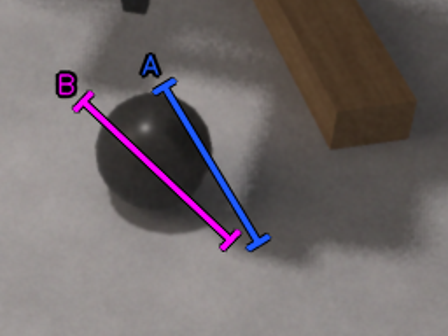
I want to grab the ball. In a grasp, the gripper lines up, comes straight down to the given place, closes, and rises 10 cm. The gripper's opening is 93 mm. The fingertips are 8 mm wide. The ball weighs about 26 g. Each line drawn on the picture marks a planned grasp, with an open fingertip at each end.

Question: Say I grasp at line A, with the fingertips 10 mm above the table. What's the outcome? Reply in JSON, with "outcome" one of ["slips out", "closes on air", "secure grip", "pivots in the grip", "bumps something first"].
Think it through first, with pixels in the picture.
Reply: Open fingertips: [164, 86] and [258, 242]
Way in: clear.
The fingers overlap it by 21 mm from their tips.
They meet a corner or a slope.
That's too steep for friction to hold.
Answer: {"outcome": "slips out"}
